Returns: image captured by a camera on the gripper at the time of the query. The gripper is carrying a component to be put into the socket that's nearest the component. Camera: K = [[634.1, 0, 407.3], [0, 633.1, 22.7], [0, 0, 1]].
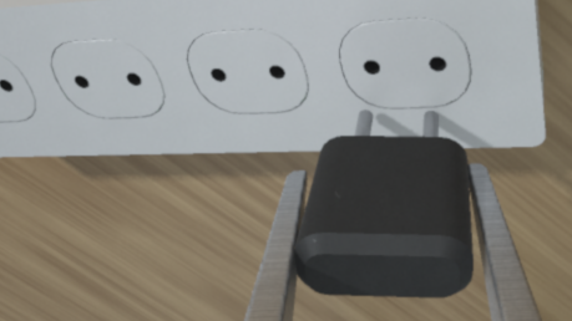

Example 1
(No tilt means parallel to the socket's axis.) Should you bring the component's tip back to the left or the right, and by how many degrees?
The right, 6.2°
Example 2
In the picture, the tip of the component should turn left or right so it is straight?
right
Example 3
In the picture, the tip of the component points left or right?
left
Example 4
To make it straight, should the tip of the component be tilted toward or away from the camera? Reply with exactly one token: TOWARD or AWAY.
TOWARD
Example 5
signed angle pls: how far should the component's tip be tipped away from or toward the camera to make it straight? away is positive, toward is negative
-4.0°
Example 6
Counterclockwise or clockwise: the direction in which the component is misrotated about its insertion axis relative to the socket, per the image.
clockwise
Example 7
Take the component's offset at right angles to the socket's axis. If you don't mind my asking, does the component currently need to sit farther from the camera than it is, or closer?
closer
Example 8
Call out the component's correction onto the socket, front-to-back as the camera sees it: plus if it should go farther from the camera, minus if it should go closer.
-16.4 mm
